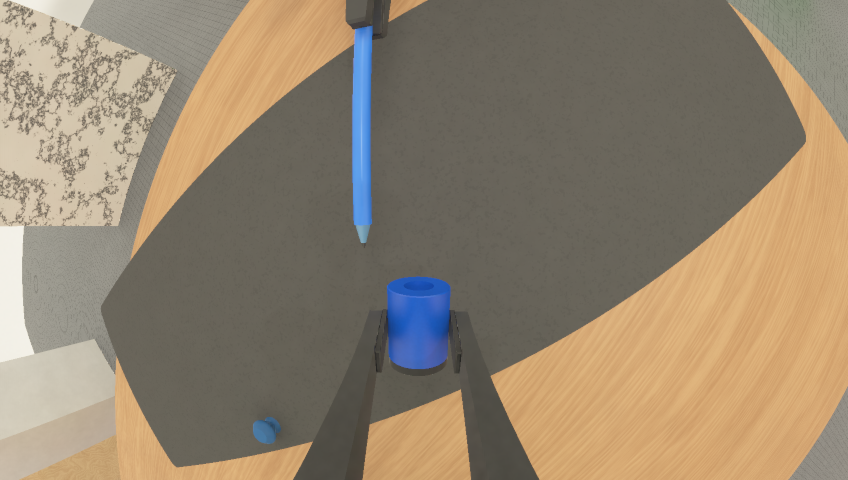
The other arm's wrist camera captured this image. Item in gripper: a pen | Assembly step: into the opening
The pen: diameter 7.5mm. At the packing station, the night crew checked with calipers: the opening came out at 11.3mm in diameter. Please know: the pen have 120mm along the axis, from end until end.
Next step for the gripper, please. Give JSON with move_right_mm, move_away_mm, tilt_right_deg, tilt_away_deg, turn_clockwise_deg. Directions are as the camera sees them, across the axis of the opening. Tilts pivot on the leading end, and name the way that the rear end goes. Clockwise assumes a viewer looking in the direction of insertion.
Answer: {"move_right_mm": 21.7, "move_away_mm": -20.4, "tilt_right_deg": 1, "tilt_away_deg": 0, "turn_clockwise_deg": 0}
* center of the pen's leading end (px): (363, 248)
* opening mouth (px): (418, 285)
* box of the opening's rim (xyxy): [403, 281, 434, 290]
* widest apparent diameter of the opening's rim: 30 px
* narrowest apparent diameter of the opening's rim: 10 px
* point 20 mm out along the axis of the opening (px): (419, 232)
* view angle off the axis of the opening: 71 deg
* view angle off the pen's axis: 78 deg
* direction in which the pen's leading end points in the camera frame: [0.00, 0.98, 0.19]
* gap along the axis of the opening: 0.0099 m
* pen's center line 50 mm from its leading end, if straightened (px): (363, 129)
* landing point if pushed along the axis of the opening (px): (364, 271)
